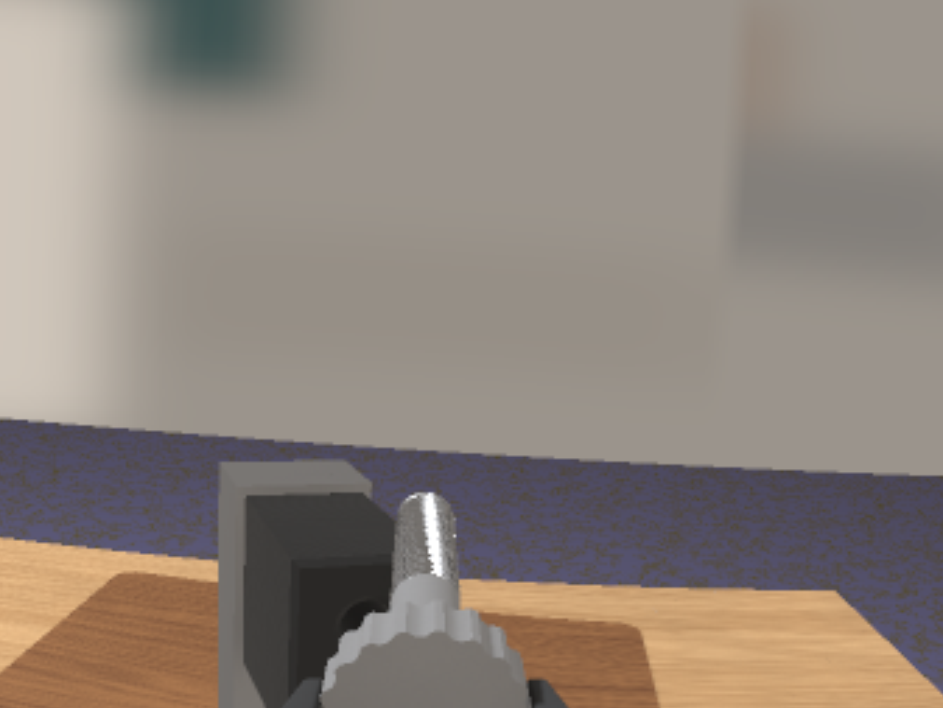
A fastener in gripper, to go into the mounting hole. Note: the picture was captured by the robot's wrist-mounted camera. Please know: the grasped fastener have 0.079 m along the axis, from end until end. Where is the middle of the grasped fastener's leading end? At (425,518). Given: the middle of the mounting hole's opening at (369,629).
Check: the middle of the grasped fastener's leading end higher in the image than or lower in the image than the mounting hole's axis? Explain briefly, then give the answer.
Tip at (425,518), mounting hole at (369,629)
Gap along the axis ≈ 10.6 mm
Pushed straight in, it lands at (407,503)
Its miss has a component of 120.8 px up in the image
Scale that way ≈ 4.26 px/mm
Offset = 120.8 / 4.26 = 28.4 mm
Answer: higher
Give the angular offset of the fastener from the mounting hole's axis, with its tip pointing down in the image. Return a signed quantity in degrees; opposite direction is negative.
-2
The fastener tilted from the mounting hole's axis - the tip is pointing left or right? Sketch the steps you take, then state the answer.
Tip at (425,518)
50 mm back along its center line: (425,627)
If it were straight, that would be at (536,607)
The difference has a component of 103.9 px left
At about 5.75 px/mm, that's 103.9 / 5.75 = 18.1 mm
Its back end leans asin(18.1 / 50) = 21° that way, so its tip points right
Answer: right
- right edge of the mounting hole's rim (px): (395,625)
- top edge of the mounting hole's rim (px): (368,604)
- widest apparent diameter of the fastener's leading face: 56 px
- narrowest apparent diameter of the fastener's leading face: 52 px
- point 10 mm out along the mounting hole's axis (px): (384,647)
